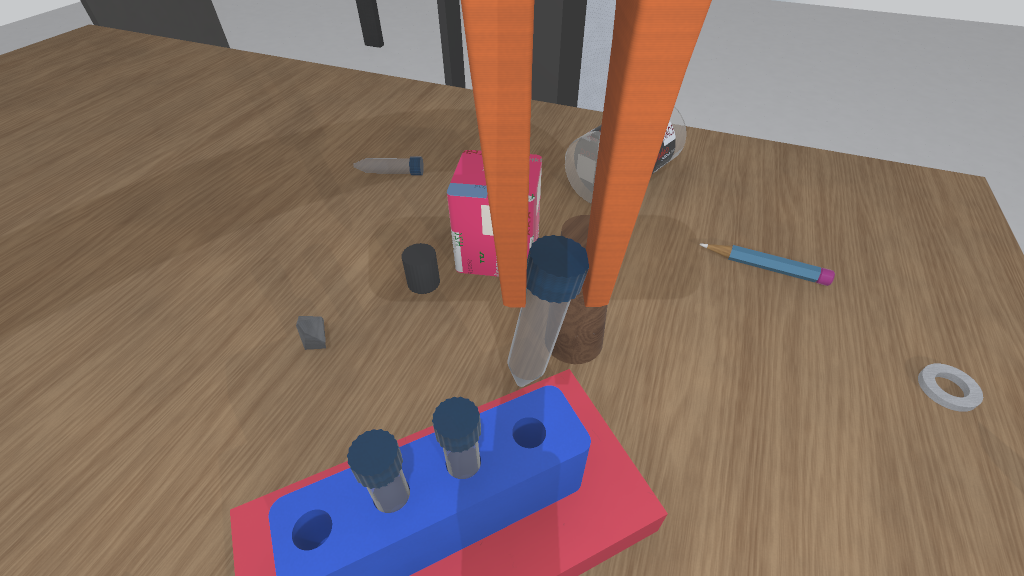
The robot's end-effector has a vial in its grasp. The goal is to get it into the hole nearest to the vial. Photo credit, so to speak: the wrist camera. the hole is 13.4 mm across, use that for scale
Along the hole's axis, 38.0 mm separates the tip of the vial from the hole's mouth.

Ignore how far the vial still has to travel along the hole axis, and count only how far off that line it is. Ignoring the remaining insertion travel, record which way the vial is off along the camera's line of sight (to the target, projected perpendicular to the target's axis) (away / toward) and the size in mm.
Toward, 2 mm
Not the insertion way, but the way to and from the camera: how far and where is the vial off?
2 mm too close to the camera
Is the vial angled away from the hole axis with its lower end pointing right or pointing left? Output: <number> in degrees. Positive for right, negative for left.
-9
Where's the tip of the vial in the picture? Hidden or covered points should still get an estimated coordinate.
(520, 382)
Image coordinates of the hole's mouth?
(529, 432)
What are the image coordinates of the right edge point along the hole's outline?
(546, 433)
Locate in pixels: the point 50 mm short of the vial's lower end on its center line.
(552, 279)
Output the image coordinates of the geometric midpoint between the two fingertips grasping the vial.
(554, 295)
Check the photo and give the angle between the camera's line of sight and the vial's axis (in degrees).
34°
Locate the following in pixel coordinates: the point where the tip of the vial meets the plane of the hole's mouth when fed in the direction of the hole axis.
(520, 437)
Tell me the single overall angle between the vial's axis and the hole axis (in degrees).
9°
